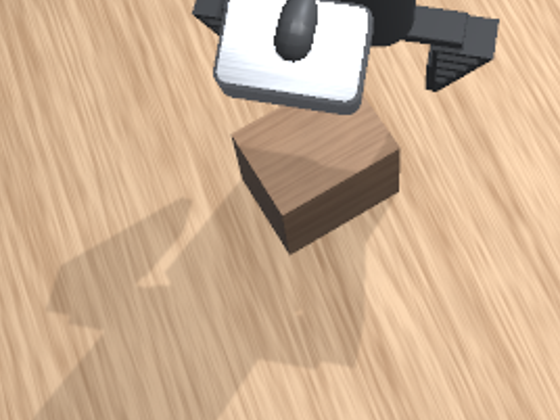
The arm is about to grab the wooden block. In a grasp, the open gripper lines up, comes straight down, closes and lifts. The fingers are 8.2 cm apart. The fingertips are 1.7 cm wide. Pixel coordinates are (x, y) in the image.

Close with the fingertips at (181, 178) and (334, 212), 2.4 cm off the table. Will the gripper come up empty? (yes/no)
yes
